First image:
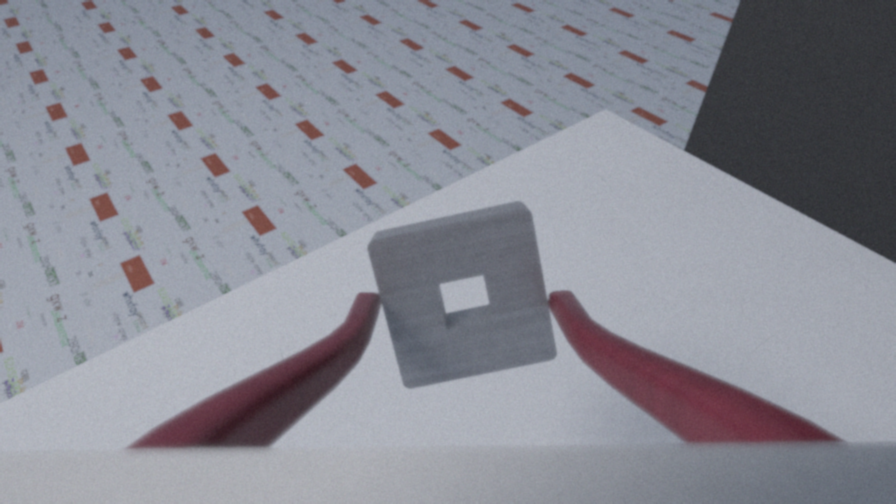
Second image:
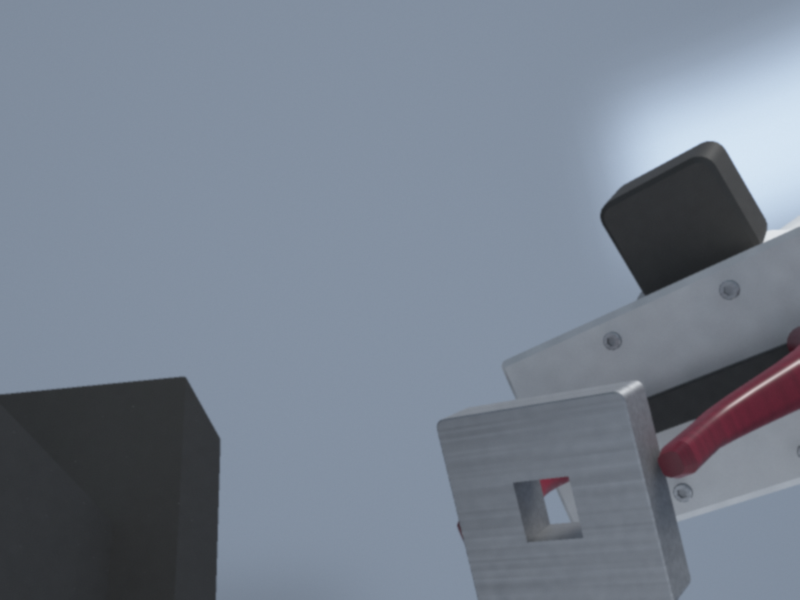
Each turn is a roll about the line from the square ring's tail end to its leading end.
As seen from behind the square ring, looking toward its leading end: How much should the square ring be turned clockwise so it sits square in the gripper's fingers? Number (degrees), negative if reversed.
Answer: 12

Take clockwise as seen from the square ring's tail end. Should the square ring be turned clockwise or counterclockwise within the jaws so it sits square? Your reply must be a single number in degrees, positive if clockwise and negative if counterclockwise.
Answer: 12

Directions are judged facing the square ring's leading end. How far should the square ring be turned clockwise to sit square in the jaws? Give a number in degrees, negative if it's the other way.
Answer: -12
